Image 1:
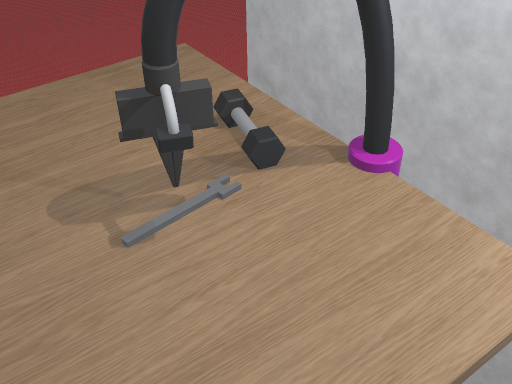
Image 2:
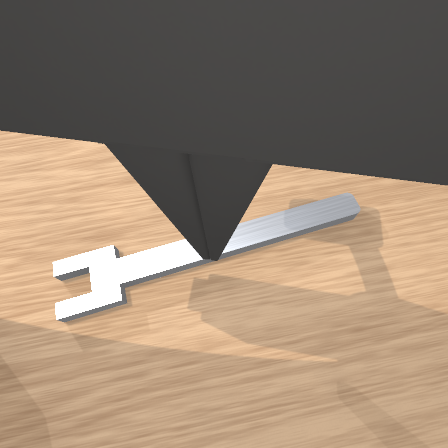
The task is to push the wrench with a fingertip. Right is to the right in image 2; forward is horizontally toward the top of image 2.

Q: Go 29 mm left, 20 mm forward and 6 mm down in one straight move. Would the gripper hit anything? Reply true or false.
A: false
